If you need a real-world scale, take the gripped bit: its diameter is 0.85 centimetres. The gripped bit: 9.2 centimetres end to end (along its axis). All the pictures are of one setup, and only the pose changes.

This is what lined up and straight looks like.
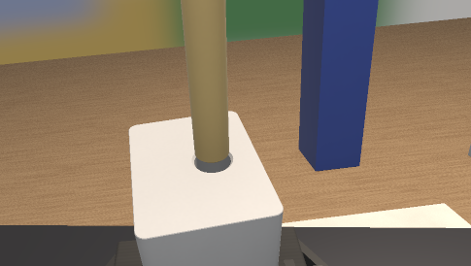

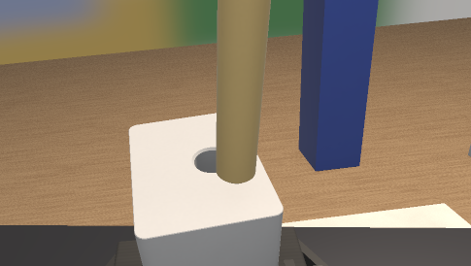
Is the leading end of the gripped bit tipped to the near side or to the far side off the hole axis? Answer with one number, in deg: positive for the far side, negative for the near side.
0

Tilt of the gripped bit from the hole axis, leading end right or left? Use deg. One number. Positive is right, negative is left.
-3

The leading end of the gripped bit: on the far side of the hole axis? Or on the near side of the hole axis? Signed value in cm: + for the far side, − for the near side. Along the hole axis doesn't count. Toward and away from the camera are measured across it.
-1.20

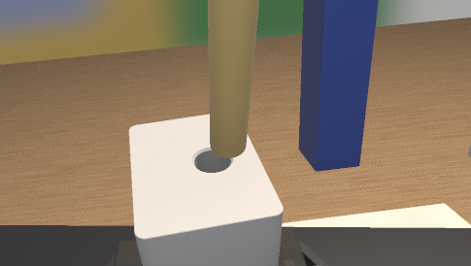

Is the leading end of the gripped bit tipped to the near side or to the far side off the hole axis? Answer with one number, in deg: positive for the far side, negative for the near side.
12

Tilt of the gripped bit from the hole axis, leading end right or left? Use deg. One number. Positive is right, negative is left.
-2

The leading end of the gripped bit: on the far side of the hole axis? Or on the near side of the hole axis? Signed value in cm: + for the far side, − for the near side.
-0.19

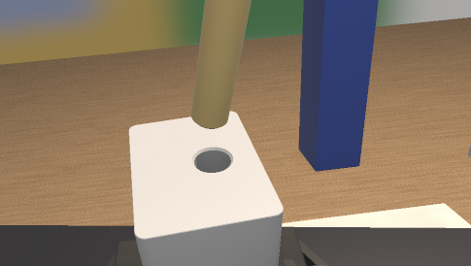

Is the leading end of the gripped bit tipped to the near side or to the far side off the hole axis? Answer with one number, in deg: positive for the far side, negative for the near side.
4

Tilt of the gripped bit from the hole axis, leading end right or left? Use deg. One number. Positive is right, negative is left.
-10

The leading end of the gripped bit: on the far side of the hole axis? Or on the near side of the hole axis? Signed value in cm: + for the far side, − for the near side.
-0.01

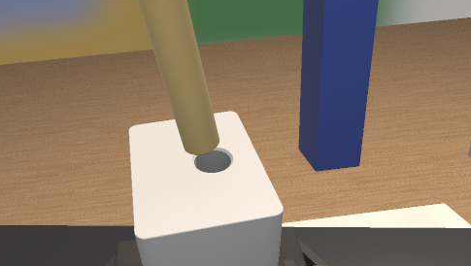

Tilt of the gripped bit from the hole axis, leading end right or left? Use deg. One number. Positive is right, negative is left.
9

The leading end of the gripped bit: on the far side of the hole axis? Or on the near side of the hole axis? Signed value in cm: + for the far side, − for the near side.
-0.34

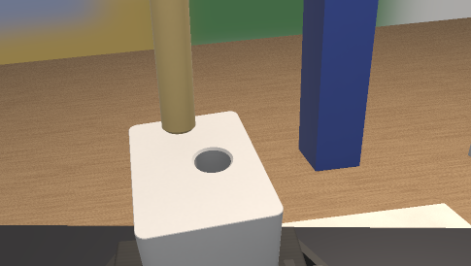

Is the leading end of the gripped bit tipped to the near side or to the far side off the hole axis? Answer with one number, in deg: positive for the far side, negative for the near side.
-10

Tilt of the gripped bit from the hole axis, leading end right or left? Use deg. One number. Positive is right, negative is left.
-2

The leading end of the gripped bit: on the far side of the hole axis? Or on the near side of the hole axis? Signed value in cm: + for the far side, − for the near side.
0.63
